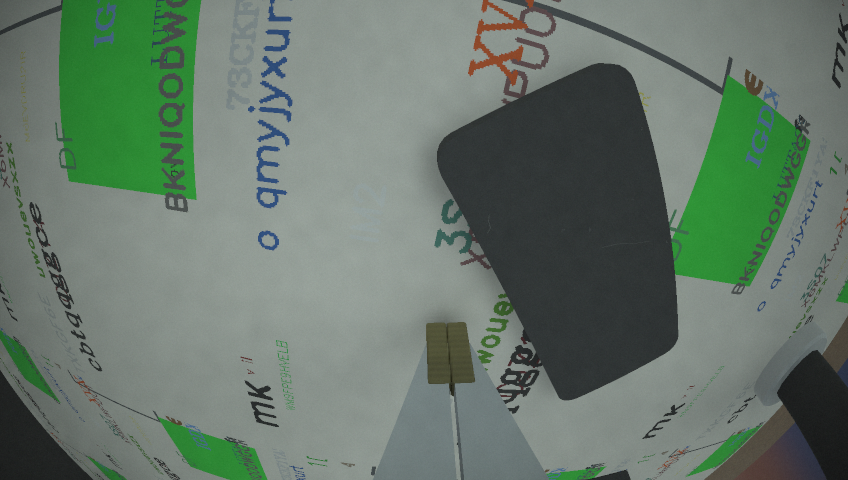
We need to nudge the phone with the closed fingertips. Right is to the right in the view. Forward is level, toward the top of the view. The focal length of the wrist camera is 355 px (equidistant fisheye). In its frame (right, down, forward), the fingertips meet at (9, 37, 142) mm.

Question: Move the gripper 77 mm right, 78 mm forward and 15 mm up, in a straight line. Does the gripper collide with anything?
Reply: Yes
